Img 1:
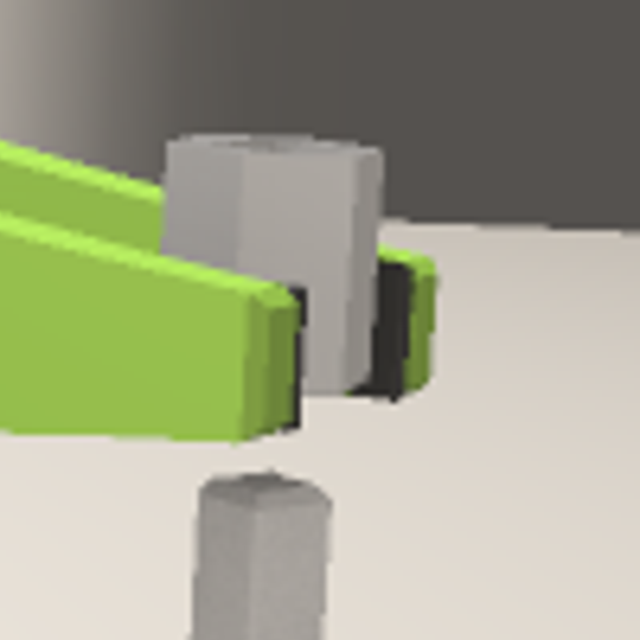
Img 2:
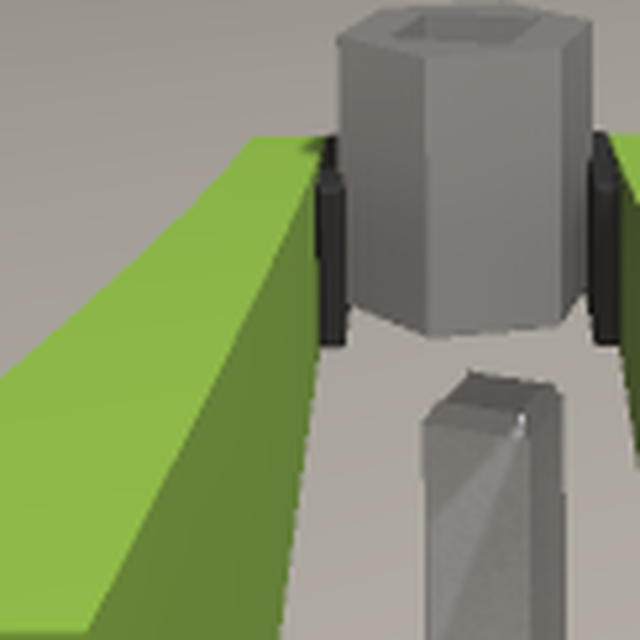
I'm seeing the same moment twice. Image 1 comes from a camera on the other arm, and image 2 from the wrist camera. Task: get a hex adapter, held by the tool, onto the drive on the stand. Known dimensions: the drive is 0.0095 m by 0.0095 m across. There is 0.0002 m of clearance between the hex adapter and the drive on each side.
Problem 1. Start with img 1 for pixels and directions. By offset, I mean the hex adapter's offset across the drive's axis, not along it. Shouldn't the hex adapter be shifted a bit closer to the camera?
Yes
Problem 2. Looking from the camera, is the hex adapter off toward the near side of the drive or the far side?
Far side
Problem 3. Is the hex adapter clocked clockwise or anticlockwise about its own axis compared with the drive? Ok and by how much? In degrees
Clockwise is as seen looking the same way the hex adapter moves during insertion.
anticlockwise, 4 deg
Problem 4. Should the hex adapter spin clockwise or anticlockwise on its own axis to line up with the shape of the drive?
clockwise
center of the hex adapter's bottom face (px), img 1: (262, 378)
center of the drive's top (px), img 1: (265, 481)
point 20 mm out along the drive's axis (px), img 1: (278, 272)
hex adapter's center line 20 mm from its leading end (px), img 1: (275, 168)
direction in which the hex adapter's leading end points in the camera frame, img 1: [-0.06, 0.97, 0.22]
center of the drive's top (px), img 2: (494, 392)
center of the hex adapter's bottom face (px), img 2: (469, 293)
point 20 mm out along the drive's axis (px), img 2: (492, 159)
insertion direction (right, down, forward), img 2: [0.01, 0.99, 0.13]
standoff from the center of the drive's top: 9.4 mm
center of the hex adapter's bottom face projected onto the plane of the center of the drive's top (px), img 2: (470, 402)
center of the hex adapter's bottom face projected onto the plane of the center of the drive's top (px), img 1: (257, 474)
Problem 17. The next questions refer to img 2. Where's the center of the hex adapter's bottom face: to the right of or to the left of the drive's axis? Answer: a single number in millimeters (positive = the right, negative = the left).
-2.0
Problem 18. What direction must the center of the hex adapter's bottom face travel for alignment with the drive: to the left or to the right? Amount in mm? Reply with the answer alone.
right, 2.0 mm
